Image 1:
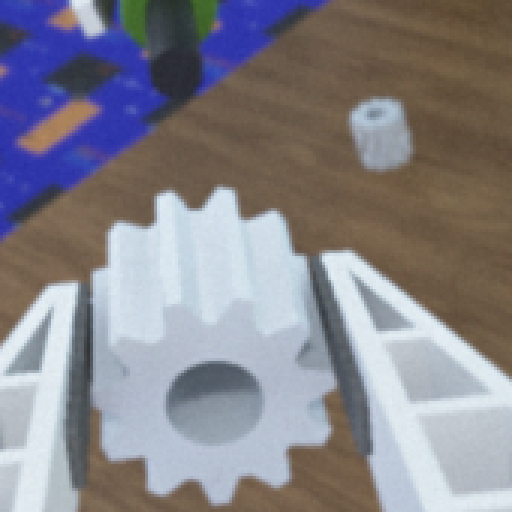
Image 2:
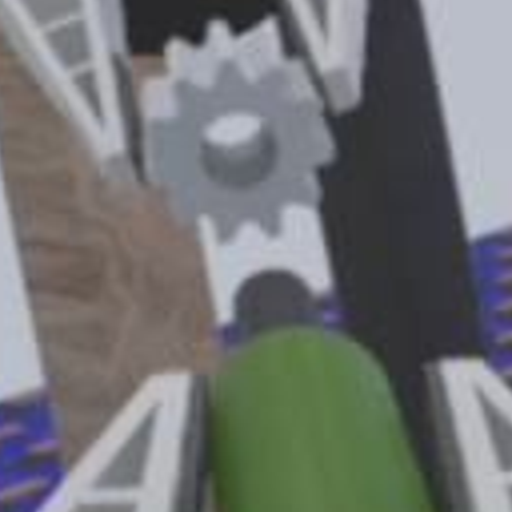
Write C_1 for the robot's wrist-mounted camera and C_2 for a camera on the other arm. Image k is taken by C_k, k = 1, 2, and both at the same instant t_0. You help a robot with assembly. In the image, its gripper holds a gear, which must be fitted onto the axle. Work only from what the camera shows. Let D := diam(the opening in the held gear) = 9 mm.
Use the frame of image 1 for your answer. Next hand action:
It's lined up and straight, so slide it straight on.
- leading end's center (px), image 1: [200, 284]
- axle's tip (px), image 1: [176, 74]
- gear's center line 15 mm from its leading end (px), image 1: [209, 362]
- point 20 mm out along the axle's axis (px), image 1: [183, 133]
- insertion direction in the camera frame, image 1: [-0.04, -0.42, 0.90]
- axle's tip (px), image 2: [273, 308]
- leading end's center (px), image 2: [238, 152]
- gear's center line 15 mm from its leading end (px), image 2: [231, 122]
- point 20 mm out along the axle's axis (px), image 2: [258, 243]
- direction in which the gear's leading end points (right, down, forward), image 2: [0.09, 0.29, -0.95]
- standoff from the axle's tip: 57.3 mm
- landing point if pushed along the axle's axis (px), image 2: [275, 313]
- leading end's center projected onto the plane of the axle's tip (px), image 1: [176, 77]
